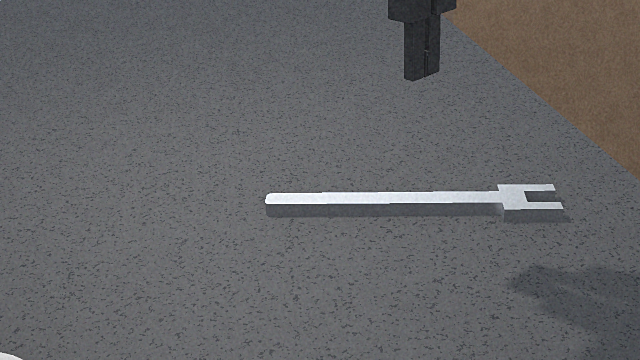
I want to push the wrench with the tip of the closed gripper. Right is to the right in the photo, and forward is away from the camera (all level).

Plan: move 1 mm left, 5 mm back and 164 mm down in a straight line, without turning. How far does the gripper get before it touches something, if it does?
About 157 mm
